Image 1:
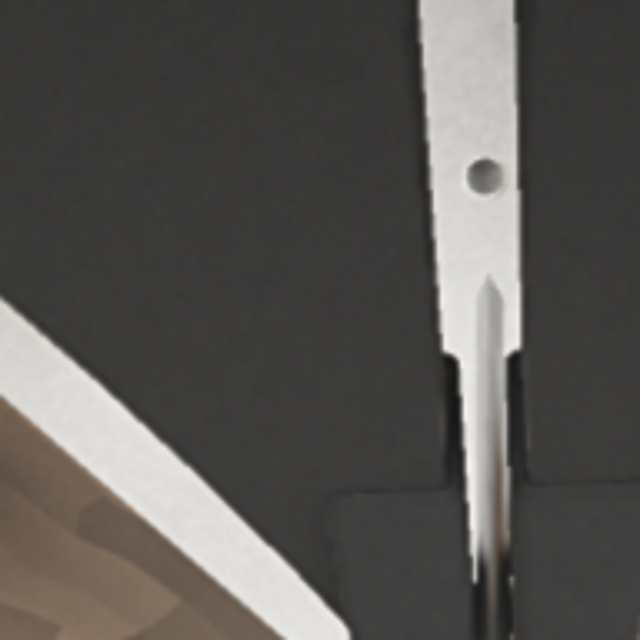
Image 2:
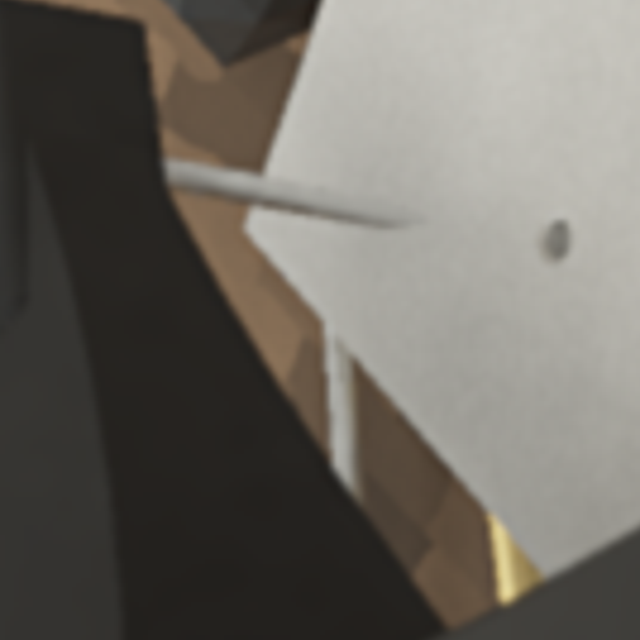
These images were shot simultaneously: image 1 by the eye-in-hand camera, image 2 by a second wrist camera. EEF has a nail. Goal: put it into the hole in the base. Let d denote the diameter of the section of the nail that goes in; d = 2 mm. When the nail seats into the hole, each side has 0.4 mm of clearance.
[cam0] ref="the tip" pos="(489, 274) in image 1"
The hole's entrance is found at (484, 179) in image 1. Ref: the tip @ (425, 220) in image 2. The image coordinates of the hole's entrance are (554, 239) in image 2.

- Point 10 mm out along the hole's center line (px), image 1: (488, 250)
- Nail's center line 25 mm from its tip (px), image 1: (492, 556)
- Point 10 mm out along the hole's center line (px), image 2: (441, 238)
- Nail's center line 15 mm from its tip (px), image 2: (230, 186)
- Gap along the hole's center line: 10.9 mm
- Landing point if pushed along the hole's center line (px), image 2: (549, 222)
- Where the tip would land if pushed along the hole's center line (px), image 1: (485, 196)
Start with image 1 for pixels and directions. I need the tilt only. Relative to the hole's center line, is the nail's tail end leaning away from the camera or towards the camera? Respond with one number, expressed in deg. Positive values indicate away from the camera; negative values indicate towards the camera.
7
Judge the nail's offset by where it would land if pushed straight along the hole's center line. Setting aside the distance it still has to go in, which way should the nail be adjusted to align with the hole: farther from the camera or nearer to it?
Nearer
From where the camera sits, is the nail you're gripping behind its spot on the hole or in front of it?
Behind
